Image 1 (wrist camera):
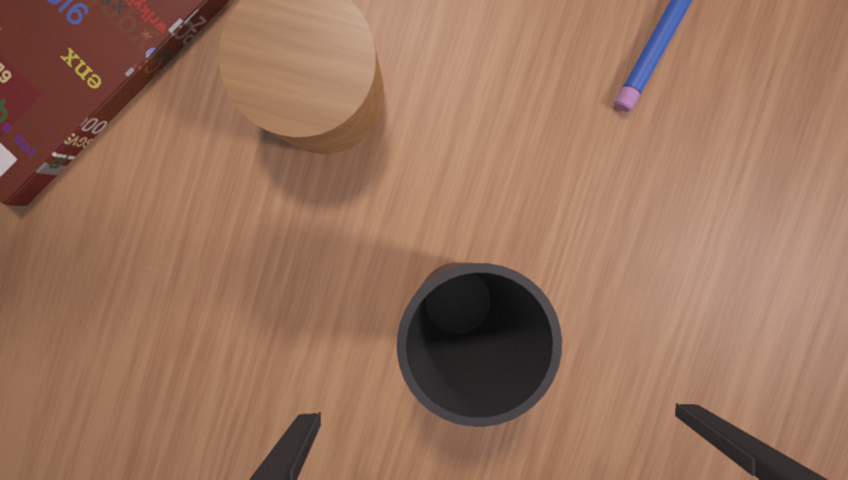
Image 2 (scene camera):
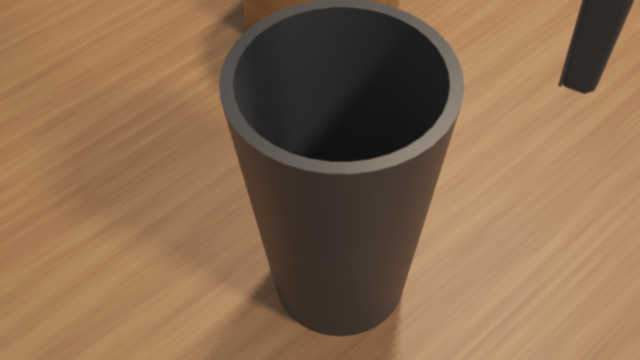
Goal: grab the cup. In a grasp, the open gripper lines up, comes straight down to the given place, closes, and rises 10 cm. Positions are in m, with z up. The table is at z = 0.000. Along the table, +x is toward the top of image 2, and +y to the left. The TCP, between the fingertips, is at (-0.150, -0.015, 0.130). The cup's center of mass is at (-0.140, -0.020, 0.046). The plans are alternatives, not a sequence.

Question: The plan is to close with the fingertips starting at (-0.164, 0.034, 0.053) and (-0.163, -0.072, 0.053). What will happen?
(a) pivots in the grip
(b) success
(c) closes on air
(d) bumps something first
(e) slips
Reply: e

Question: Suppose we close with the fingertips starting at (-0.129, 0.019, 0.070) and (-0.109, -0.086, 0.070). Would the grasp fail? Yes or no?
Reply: Yes

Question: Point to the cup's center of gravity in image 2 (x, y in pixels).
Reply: (340, 195)

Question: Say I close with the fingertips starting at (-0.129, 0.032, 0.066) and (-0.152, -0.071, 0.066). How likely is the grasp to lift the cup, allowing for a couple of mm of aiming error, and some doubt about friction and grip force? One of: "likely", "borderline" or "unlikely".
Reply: likely

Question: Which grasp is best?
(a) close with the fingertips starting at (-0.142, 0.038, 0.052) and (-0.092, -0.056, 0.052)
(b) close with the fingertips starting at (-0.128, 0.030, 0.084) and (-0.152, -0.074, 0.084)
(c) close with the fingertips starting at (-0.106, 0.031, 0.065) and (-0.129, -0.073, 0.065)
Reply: (b)

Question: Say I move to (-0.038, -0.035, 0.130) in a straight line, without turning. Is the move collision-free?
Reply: Yes.
